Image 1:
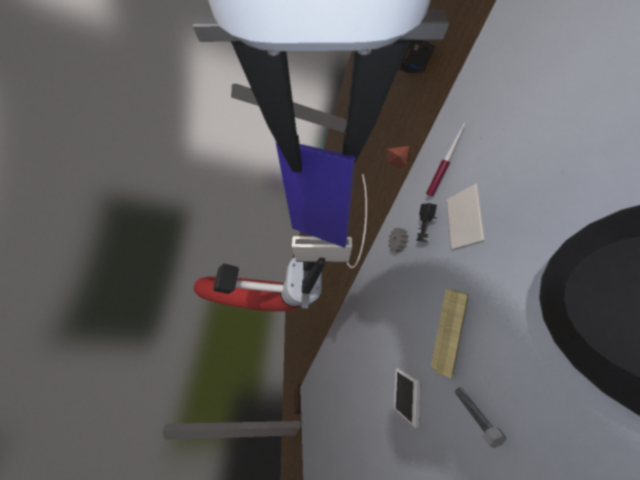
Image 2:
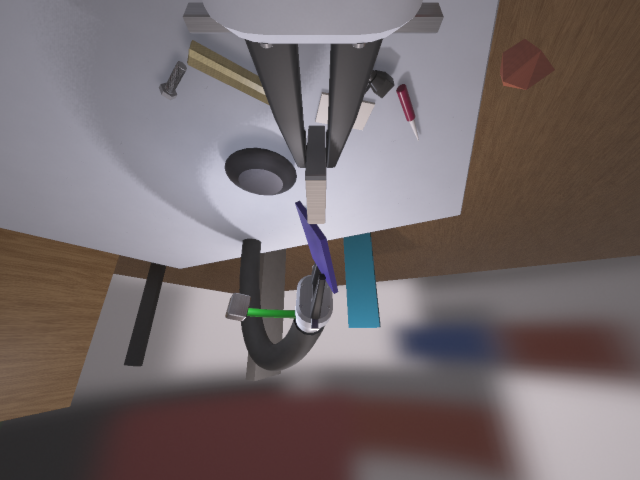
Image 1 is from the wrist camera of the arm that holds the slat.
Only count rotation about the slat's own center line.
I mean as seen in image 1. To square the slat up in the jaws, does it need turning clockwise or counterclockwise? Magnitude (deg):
26° counterclockwise
